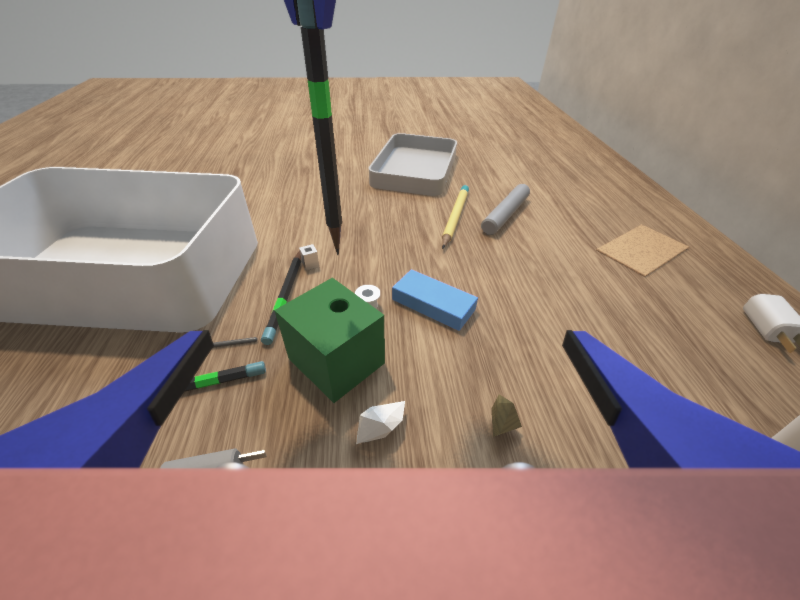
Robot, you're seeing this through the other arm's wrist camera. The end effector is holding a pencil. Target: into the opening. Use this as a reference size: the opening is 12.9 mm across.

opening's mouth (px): (339, 305)
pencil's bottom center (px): (337, 255)
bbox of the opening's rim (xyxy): [329, 299, 348, 311]
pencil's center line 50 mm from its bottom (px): (329, 180)
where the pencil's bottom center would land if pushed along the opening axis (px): (343, 302)
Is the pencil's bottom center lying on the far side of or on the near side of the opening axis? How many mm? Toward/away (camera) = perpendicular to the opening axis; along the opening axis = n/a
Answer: far side, 2.8 mm
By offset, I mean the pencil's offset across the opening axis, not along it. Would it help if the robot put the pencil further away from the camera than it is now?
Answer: No
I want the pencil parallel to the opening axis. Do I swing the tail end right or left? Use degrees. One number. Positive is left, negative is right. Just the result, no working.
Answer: 0
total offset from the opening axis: 4.3 mm
